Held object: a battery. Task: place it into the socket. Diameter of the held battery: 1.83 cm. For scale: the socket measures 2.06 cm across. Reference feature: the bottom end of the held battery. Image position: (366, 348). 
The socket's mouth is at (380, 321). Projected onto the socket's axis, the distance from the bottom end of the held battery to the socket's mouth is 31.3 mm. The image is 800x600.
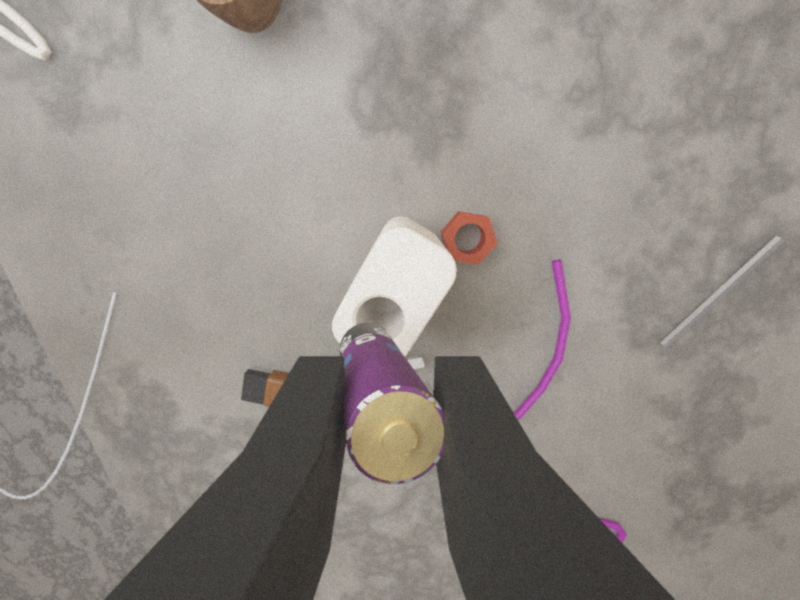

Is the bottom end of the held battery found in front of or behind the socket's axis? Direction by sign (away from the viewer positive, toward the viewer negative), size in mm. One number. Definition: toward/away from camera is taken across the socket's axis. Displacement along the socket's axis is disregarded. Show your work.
Tip at (366, 348), socket at (380, 321)
Gap along the axis ≈ 31.3 mm
Pushed straight in, it lands at (372, 319)
Its miss has a component of 0.4 px toward the viewer
Scale that way ≈ 2.28 px/mm
Offset = 0.4 / 2.28 = 0.2 mm
So: -0.2
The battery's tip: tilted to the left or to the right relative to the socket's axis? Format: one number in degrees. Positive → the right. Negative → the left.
-8
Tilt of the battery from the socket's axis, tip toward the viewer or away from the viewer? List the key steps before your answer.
Tip at (366, 348)
50 mm back along its center line: (386, 404)
If it were straight, that would be at (346, 438)
The difference has a component of 37.2 px toward the viewer
At about 4.09 px/mm, that's 37.2 / 4.09 = 9.1 mm
Its tail end leans asin(9.1 / 50) = 10° that way, so its tip points away from the viewer
So: away
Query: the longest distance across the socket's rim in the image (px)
49
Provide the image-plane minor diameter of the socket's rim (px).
46
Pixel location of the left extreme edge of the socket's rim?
(355, 316)
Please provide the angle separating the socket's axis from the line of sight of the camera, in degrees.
19
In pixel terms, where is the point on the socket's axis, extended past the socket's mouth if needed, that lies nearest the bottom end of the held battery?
(375, 350)
